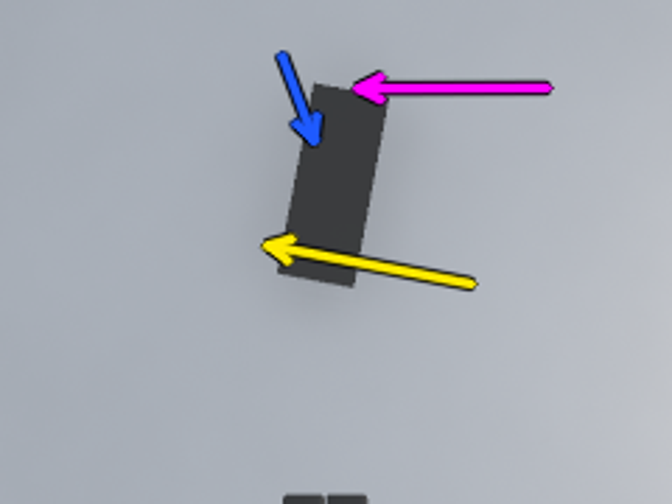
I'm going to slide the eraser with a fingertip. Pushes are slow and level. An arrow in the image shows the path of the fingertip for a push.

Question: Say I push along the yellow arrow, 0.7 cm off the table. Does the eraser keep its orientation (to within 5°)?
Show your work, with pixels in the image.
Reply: The push goes from [471, 284] to [268, 245].
In the image, it goes mostly left.
The center of mass is at [333, 186].
The push's line passes below the center of mass.
Pushing left, below the center of mass, turns it clockwise.
Answer: No.
